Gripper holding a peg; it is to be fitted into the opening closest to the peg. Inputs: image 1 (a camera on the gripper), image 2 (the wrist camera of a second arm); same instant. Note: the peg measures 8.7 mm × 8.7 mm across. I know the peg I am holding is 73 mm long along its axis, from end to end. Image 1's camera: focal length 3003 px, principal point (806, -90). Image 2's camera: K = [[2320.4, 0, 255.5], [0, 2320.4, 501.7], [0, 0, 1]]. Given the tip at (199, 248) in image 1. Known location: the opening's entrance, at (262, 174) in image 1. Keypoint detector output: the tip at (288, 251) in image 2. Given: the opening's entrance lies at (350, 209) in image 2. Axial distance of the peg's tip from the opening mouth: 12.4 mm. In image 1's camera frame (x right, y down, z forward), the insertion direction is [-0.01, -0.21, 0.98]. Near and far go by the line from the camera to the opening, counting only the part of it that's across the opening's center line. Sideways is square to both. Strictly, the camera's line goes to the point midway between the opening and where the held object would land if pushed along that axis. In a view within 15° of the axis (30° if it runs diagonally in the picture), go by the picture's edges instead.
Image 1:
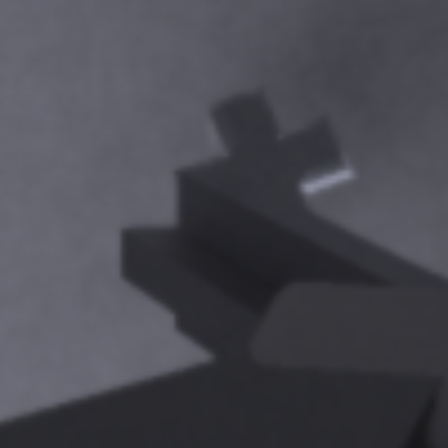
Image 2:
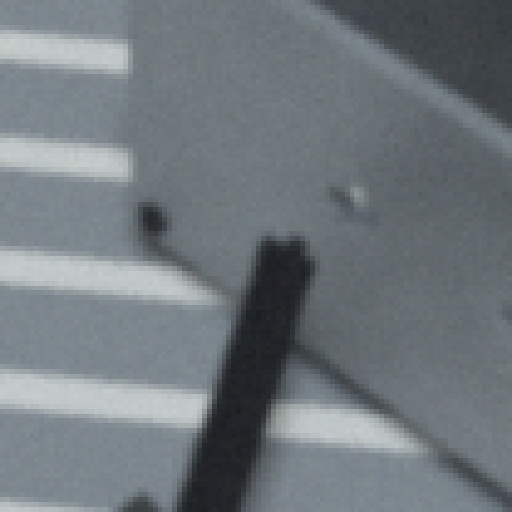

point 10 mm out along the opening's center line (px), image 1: (231, 228)
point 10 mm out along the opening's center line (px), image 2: (306, 247)
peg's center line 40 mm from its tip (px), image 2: (217, 476)
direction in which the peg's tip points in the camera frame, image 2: [0.25, -0.82, 0.51]
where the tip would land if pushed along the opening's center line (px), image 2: (343, 204)
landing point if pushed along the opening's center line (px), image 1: (240, 179)

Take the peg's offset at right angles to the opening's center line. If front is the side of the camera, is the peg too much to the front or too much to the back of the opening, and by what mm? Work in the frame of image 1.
Too much to the back, 1 mm.

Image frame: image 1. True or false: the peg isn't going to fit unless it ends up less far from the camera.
True

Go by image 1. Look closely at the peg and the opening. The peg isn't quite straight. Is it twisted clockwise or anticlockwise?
clockwise

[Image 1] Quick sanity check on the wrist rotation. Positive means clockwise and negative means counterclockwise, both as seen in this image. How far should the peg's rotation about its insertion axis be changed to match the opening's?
-24°

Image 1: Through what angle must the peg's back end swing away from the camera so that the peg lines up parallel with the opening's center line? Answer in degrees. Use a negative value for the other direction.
21

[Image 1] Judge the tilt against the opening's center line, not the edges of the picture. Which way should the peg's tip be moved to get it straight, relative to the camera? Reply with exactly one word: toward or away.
toward
